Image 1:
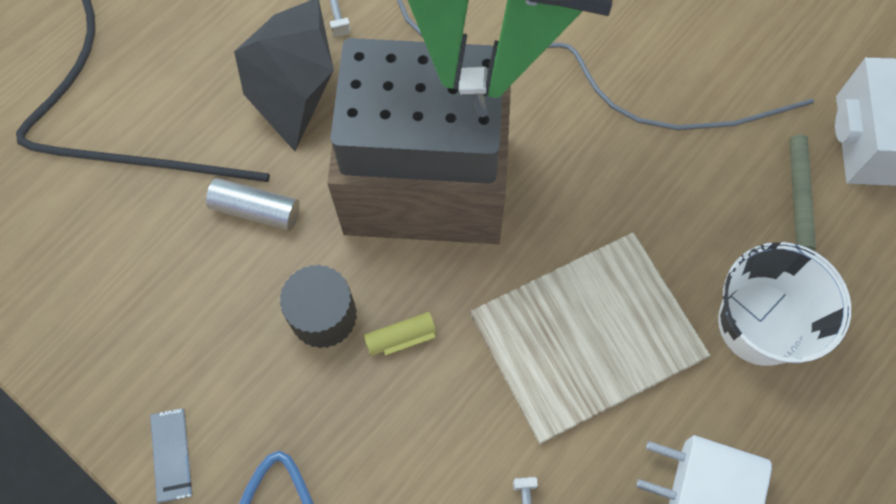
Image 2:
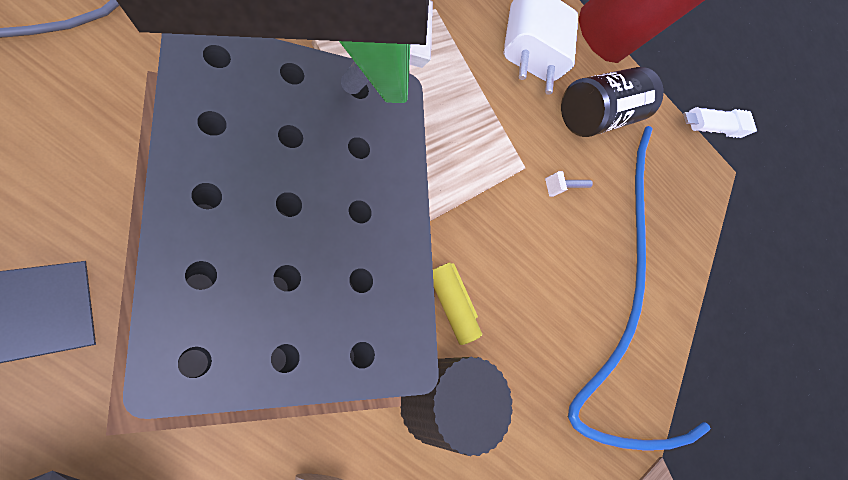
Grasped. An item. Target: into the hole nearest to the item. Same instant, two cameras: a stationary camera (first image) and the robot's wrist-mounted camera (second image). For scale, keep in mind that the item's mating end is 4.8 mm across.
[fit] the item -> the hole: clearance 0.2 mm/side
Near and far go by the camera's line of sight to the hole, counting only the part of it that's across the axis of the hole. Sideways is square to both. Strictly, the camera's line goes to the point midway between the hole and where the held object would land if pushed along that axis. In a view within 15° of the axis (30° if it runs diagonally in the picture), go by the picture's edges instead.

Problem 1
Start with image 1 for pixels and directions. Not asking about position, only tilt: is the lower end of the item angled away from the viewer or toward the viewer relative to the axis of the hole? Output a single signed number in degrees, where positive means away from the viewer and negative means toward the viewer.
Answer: 0
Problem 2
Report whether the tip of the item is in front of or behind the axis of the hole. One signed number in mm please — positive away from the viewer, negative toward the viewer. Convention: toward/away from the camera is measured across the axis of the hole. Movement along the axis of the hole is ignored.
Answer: 2.4
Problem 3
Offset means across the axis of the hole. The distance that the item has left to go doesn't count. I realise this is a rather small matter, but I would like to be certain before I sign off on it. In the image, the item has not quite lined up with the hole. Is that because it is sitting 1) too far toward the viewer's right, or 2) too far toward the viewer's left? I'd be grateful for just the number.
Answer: 2
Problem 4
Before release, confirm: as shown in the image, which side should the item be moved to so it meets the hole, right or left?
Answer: Right
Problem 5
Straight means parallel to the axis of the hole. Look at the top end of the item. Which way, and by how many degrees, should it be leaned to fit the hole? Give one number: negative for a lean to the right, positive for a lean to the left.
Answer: -10°
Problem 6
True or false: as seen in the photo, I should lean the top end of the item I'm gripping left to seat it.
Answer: False
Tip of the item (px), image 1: [482, 112]
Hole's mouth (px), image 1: [483, 119]
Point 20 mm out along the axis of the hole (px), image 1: [485, 96]
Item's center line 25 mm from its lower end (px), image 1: [473, 82]
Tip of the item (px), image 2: [350, 84]
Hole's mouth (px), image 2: [358, 88]
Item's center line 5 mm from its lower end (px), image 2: [358, 75]
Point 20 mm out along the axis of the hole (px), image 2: [392, 34]
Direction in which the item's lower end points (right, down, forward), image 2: [-0.45, 0.07, 0.89]
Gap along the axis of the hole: 2.0 mm
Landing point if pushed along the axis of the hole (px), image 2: [348, 89]
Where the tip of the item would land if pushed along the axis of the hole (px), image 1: [482, 115]
